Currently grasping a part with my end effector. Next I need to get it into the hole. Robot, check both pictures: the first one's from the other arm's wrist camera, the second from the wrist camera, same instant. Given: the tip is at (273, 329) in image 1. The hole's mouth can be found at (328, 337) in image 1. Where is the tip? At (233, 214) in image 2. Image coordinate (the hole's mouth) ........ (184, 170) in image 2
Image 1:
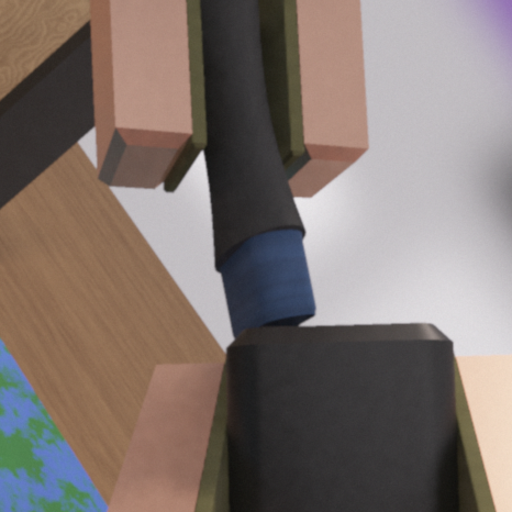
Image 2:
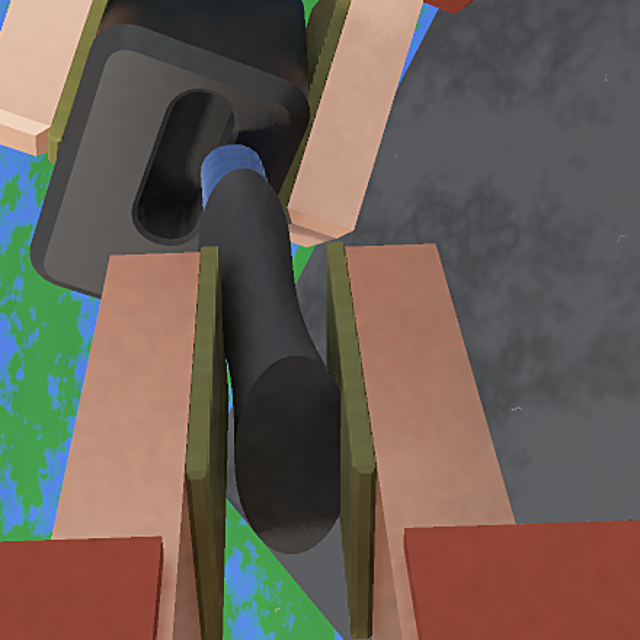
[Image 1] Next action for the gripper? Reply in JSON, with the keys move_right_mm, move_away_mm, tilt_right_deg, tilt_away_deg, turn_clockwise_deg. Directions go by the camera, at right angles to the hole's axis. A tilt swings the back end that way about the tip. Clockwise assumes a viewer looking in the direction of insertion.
{"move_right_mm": 7.2, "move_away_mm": -3.0, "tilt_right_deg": 10, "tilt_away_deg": 0, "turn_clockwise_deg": 23}
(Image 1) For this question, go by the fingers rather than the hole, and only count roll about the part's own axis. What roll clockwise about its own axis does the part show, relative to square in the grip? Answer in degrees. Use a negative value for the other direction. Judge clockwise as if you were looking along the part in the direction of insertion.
0
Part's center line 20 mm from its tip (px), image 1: (245, 184)
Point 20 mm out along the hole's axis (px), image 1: (324, 186)
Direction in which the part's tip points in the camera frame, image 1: [0.20, 0.98, -0.04]
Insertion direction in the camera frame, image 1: [0.03, 1.00, -0.05]
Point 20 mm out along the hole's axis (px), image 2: (169, 254)
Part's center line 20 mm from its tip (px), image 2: (257, 310)
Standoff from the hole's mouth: 1.6 mm
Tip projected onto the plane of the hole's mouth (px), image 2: (234, 208)
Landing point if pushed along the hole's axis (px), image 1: (274, 341)
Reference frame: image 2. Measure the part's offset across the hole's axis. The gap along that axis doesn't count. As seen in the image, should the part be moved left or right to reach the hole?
Left
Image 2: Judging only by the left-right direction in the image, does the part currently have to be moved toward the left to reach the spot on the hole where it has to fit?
Yes
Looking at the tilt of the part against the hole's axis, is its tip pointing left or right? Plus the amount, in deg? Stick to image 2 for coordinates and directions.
10° left
